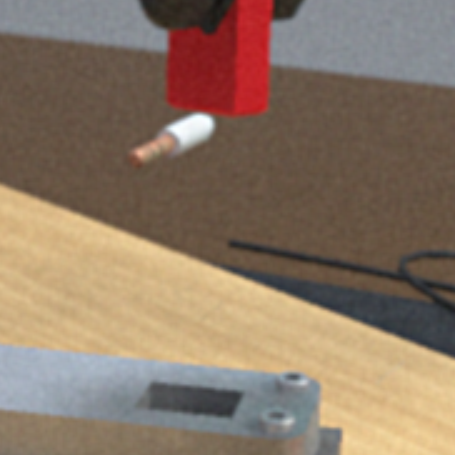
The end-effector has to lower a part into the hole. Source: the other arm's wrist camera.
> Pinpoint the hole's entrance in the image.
(190, 399)
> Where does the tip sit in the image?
(216, 111)
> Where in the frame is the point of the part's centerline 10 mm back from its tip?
(218, 45)
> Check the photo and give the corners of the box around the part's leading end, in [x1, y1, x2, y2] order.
[173, 105, 259, 117]
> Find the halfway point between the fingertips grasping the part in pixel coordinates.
(214, 14)
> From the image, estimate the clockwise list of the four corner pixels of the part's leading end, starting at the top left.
(173, 107), (200, 105), (259, 114), (233, 117)
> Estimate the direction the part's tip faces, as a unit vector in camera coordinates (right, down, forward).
[-0.05, 0.90, 0.43]
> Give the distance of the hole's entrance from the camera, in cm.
23.6 cm
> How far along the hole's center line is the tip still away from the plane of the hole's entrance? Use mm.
51.2 mm
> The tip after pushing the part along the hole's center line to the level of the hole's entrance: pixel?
(213, 401)
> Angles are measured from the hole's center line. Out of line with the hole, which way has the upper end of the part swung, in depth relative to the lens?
Away from the lens
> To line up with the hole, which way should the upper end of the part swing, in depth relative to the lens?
Toward the lens
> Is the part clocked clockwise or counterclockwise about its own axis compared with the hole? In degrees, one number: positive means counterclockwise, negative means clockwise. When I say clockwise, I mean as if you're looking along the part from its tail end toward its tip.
-27.0
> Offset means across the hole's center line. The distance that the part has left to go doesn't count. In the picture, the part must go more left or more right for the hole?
More left
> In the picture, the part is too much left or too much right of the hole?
Too much right
